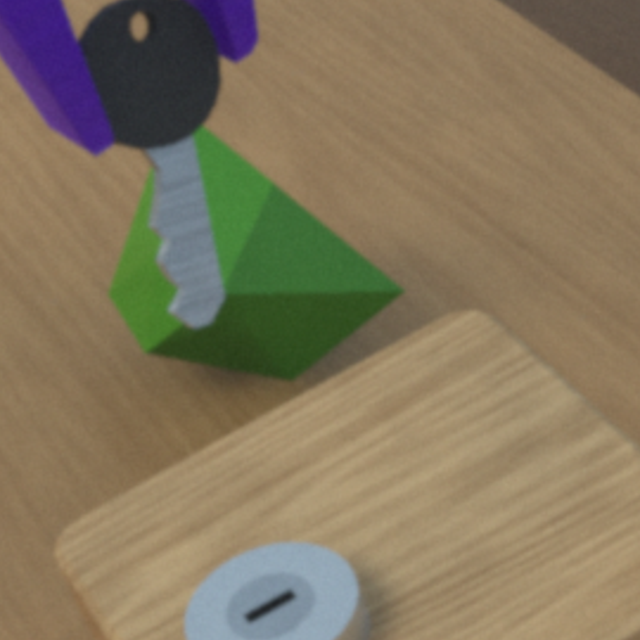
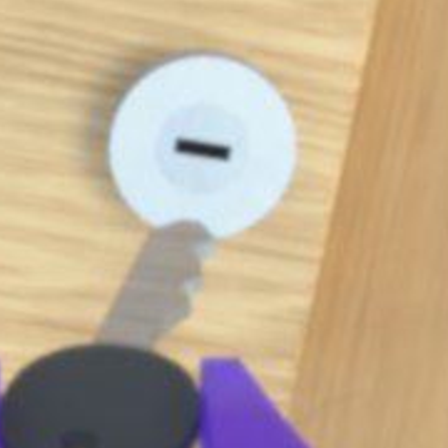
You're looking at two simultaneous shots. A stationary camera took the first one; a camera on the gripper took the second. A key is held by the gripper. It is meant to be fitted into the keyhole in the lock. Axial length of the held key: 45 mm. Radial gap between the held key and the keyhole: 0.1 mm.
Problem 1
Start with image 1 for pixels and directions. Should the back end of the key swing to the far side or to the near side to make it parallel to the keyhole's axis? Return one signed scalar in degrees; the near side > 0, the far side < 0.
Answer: +23
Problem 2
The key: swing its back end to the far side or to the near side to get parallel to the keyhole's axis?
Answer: near side
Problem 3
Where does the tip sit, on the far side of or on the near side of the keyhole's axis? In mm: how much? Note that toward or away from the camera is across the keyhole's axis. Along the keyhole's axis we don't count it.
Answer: near side, 3.1 mm
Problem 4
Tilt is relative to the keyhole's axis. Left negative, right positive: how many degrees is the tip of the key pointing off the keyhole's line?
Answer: -10°
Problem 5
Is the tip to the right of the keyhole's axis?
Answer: yes
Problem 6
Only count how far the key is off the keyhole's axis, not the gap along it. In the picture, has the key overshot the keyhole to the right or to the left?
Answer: It has overshot to the right.
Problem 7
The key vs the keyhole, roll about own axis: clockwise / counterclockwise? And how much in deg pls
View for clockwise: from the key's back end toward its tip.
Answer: counterclockwise, 10 degrees
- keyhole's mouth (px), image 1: (270, 606)
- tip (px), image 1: (199, 325)
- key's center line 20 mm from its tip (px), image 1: (170, 183)
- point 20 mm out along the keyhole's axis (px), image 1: (233, 514)
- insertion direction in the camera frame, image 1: [0.33, 0.71, 0.63]
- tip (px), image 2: (191, 227)
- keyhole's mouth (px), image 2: (202, 149)
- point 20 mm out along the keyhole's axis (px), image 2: (208, 184)
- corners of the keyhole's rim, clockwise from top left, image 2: (176, 136), (232, 146), (229, 161), (173, 152)
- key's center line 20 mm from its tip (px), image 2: (142, 328)
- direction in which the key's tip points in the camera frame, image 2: [0.29, -0.57, 0.77]
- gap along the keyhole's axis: 57.0 mm
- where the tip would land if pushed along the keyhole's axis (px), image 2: (177, 117)
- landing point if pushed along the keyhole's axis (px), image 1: (307, 606)
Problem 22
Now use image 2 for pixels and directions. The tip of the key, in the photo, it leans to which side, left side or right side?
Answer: right
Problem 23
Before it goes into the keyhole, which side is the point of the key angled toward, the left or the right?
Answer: It's angled toward the right.
